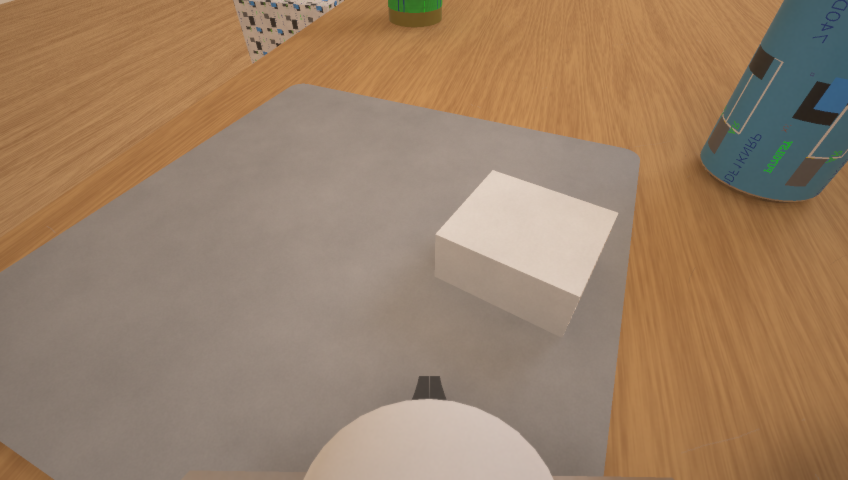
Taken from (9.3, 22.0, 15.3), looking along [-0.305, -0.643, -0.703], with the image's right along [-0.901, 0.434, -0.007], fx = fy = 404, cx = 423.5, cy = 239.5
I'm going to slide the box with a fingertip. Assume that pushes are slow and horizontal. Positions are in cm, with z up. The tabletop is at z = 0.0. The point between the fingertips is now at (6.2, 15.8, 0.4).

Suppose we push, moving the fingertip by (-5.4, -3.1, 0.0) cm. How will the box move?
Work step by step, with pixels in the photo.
The push goes from (429, 389) to (503, 284).
In the photo, it goes mostly up.
The center of mass is at (524, 245). Projected to the push's height, it's at (520, 260).
The push's line passes through the center of mass.
Pushing up, through the center of mass, slides it with almost no turn.
Answer: It slides along with almost no turn.

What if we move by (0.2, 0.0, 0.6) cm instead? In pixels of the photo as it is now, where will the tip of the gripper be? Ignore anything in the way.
(424, 383)

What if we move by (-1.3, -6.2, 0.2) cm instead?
(396, 265)

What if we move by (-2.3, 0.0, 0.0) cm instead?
(480, 364)

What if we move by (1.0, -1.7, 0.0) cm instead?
(387, 362)
